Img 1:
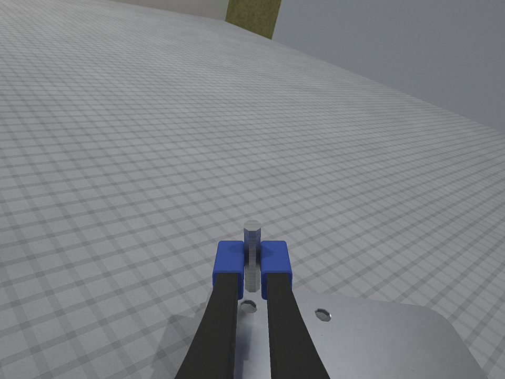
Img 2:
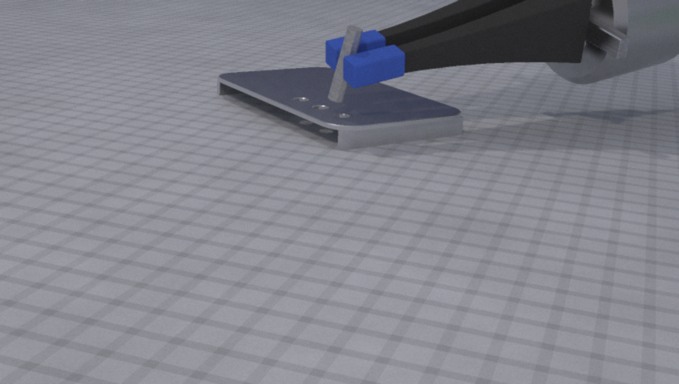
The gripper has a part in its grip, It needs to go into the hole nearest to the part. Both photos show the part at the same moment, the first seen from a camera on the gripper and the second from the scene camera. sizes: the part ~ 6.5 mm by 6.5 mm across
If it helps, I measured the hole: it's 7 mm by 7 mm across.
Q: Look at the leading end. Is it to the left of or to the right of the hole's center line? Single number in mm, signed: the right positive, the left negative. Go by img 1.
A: -1.2
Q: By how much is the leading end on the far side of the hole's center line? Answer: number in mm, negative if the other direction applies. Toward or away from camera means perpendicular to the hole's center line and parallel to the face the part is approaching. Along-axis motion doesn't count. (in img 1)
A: 3.7
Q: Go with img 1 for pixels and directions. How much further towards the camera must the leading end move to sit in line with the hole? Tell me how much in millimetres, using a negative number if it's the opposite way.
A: 3.7
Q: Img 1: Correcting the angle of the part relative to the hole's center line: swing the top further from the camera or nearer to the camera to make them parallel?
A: Further
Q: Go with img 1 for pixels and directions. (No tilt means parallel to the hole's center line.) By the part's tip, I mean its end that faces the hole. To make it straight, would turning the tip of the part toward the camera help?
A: Yes
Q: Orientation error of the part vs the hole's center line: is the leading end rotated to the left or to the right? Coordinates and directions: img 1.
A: Right
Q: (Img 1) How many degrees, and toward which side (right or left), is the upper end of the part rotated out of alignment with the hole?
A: 12° to the left
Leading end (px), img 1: (252, 286)
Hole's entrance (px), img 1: (248, 306)
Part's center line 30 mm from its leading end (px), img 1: (252, 233)
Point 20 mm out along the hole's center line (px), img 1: (260, 271)
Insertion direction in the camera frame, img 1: [-0.24, 0.85, 0.46]
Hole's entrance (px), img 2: (341, 115)
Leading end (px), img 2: (335, 99)
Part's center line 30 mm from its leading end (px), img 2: (352, 37)
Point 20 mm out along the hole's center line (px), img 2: (343, 72)
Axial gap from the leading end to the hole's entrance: 8.0 mm
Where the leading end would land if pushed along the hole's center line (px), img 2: (334, 116)
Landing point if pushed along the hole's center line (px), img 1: (248, 299)
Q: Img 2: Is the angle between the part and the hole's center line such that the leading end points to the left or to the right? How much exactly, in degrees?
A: Left, 12°
